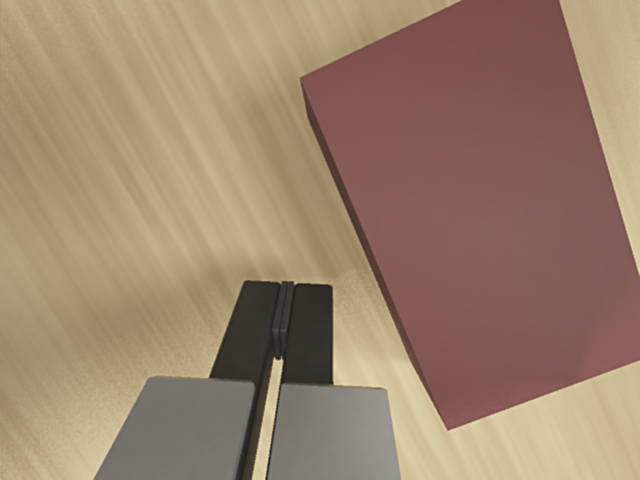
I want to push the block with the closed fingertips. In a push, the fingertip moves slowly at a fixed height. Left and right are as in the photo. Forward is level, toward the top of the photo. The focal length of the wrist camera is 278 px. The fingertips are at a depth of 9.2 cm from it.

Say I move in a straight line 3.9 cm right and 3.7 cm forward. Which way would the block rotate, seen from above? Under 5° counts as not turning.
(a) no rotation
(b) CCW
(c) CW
c
